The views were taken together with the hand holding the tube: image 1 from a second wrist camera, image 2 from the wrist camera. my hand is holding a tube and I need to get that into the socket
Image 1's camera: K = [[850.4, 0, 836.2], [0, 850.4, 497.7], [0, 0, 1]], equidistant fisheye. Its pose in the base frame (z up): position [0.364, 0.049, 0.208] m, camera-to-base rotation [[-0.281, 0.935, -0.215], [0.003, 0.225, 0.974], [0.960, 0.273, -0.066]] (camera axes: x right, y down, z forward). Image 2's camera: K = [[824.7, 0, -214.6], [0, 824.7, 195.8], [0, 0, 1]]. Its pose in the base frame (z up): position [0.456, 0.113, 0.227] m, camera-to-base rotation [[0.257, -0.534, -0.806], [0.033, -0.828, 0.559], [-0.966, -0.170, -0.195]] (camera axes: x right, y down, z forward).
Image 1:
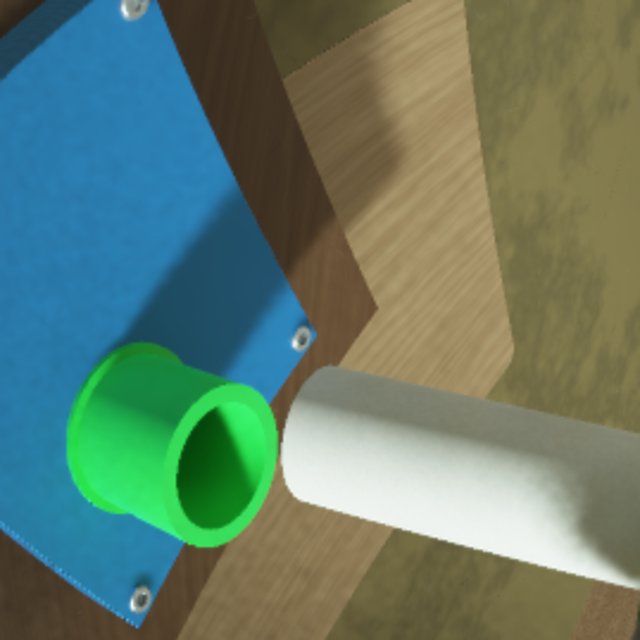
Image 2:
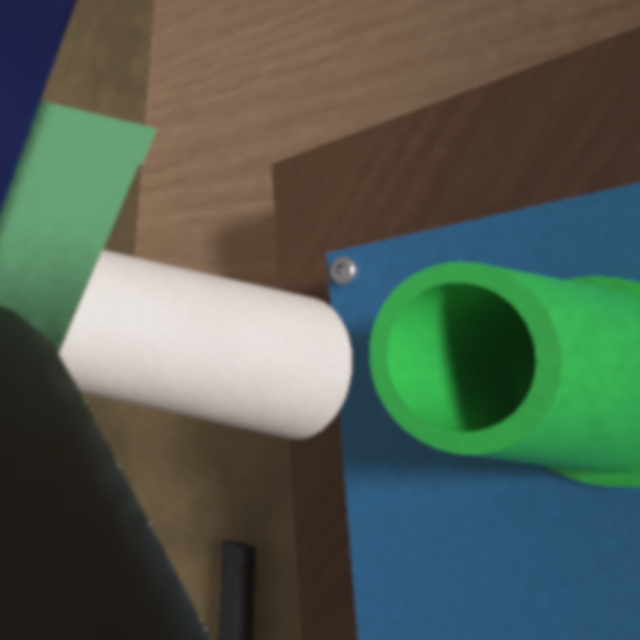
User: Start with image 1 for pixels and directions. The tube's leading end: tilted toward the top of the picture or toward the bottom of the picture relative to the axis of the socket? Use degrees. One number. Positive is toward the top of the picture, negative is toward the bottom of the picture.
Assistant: -4
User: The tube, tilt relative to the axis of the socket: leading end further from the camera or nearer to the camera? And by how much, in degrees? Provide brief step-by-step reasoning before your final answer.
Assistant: Leading end at [320, 433]
50 mm back along its center line: [584, 498]
If it were straight, that would be at [567, 515]
The difference has a component of 13.6 px further from the camera
At about 2.27 px/mm, that's 13.6 / 2.27 = 6.0 mm
Its back end leans asin(6.0 / 50) = 7° that way, so its leading end points nearer to the camera
Answer: nearer, 7°
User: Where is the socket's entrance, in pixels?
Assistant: [223, 466]
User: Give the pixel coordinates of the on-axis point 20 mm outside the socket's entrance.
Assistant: [297, 496]
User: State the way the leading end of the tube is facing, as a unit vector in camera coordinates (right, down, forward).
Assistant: [-0.97, -0.22, -0.06]
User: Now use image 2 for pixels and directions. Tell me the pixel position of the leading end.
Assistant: [296, 366]
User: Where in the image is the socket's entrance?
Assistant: [455, 355]
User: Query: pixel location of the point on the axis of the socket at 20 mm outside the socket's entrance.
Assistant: [352, 338]
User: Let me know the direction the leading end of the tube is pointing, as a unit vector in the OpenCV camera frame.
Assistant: [0.97, 0.22, 0.06]
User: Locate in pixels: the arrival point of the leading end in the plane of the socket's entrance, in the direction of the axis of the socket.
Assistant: [394, 382]
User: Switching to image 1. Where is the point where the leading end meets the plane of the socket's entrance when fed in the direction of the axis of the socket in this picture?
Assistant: [244, 407]
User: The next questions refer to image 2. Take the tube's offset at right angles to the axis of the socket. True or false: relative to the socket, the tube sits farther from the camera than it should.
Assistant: True
